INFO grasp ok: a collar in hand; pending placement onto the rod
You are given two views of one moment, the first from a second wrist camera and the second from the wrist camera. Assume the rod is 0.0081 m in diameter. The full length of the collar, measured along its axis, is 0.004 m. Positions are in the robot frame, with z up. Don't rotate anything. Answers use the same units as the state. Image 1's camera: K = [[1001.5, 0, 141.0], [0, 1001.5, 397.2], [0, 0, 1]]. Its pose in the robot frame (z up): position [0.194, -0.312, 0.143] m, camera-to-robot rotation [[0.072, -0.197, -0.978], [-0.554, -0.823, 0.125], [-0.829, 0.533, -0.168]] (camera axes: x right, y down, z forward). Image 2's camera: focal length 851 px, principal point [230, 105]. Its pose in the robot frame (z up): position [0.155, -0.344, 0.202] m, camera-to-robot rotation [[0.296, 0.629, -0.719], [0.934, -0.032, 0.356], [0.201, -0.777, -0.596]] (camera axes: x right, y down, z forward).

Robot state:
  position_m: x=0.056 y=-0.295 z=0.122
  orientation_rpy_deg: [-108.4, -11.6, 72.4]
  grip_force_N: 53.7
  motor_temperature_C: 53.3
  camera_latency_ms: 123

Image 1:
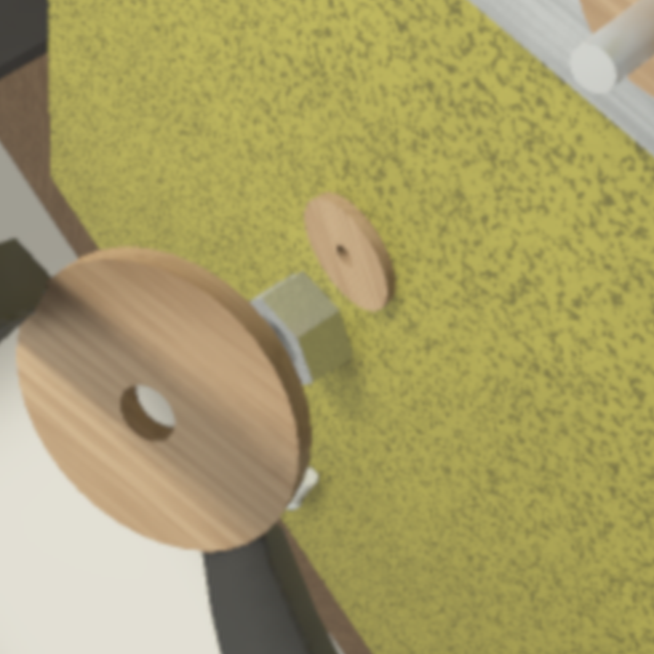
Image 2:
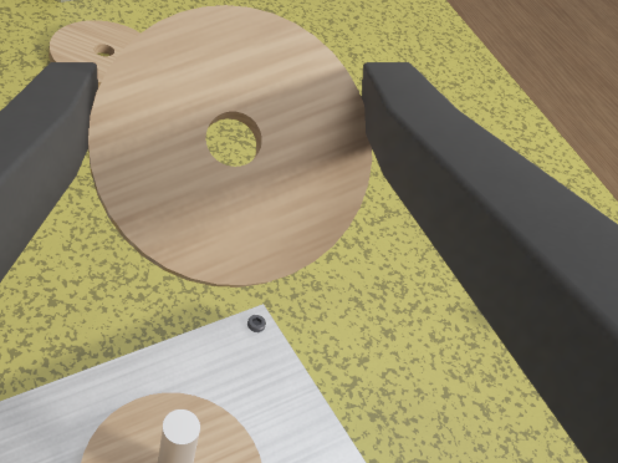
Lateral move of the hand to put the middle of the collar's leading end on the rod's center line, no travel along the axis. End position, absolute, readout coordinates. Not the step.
x=0.057 y=-0.295 z=0.122
